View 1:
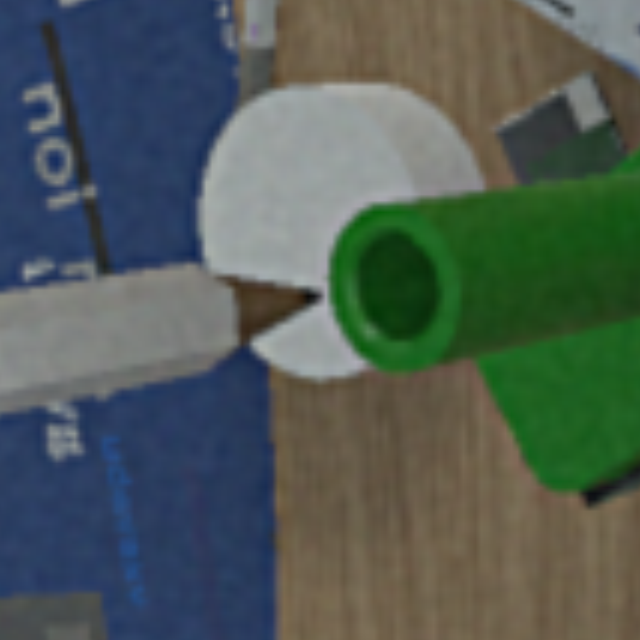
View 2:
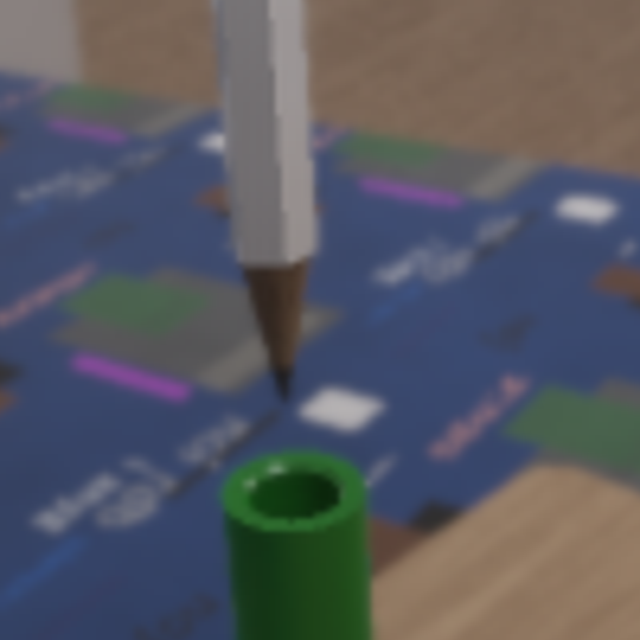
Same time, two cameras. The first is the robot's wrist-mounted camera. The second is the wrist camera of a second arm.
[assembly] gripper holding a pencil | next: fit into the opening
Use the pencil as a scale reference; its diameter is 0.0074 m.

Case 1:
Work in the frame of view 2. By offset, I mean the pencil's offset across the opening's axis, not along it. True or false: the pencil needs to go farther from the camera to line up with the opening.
False
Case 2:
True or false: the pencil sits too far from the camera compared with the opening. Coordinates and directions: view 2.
True
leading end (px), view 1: (320, 295)
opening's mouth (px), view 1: (392, 288)
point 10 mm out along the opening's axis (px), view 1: (318, 302)
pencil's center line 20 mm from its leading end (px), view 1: (149, 326)
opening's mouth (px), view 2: (293, 489)
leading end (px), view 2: (284, 399)
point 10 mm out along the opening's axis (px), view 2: (287, 391)
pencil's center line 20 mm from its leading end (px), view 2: (270, 187)
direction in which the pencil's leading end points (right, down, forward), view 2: [0.07, 0.93, 0.37]
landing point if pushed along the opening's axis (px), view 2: (290, 485)
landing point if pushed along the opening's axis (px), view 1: (384, 284)
